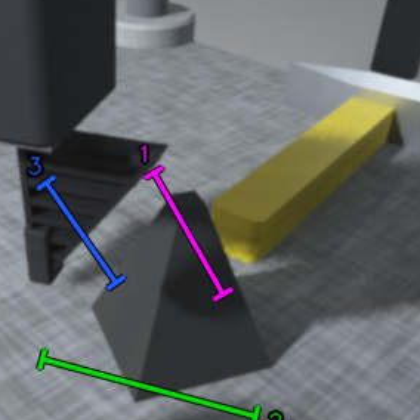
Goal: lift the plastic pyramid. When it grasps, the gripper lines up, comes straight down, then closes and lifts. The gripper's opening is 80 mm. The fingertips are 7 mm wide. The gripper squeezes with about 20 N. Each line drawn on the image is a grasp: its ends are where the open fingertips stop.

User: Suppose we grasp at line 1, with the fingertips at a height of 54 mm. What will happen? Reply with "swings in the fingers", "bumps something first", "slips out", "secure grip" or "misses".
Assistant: secure grip
